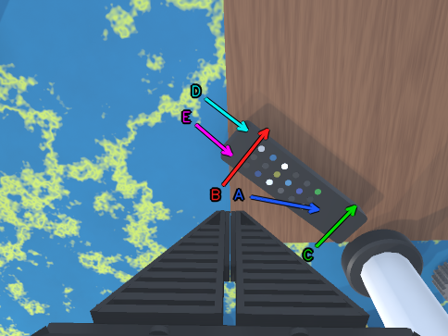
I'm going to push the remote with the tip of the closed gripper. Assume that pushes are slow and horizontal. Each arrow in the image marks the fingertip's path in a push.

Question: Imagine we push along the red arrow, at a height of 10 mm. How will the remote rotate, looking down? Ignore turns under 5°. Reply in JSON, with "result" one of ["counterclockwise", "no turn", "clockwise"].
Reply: {"result": "clockwise"}
